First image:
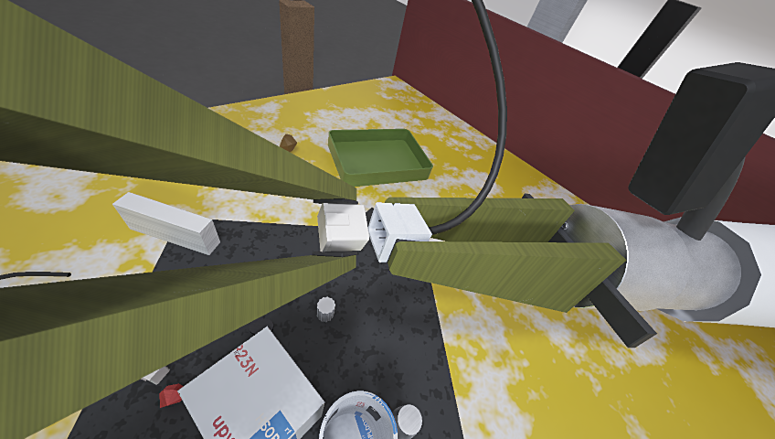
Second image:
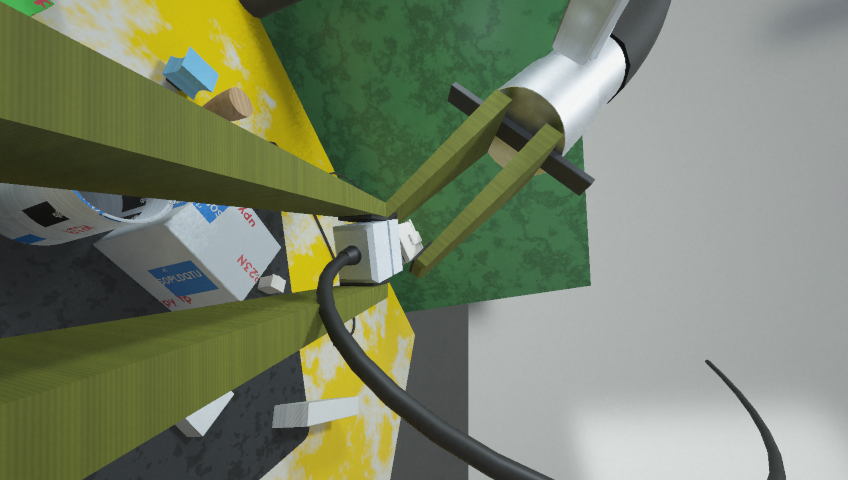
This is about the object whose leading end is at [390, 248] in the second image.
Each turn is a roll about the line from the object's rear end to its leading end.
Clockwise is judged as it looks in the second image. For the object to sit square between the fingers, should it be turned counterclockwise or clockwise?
counterclockwise

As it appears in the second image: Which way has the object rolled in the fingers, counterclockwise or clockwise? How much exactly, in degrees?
26.9° clockwise

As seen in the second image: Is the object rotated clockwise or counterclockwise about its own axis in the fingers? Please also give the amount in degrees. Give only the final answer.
26.9° clockwise
